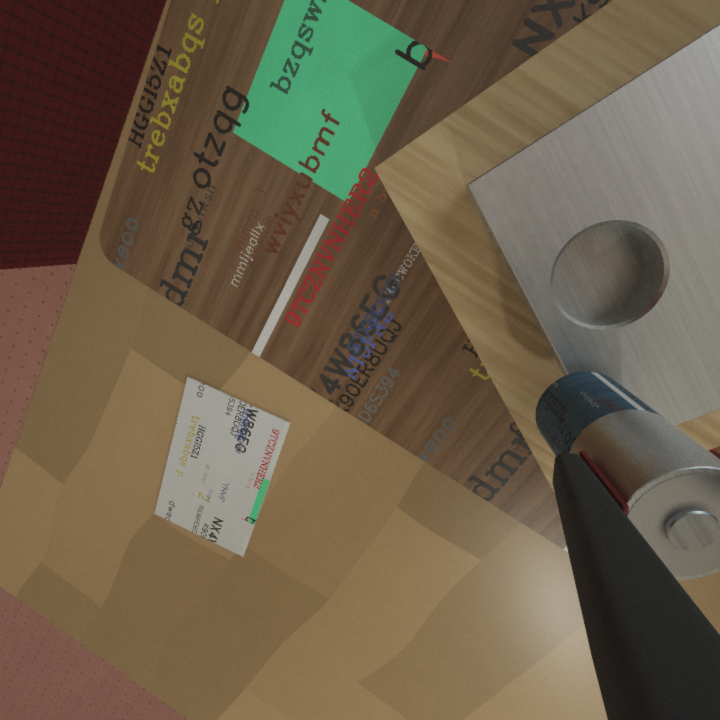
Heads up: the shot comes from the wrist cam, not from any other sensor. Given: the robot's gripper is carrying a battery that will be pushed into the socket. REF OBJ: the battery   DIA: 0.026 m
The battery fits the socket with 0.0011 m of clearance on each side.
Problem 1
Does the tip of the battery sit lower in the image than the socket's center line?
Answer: yes

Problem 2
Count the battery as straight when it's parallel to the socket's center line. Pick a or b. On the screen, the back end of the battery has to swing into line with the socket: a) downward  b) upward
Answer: b

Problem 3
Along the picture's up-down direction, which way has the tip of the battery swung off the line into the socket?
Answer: Upward
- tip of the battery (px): (579, 411)
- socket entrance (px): (608, 276)
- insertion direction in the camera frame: [0.21, -0.28, 0.94]
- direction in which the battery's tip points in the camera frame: [0.08, -0.32, 0.94]
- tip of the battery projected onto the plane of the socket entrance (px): (577, 407)
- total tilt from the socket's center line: 8°
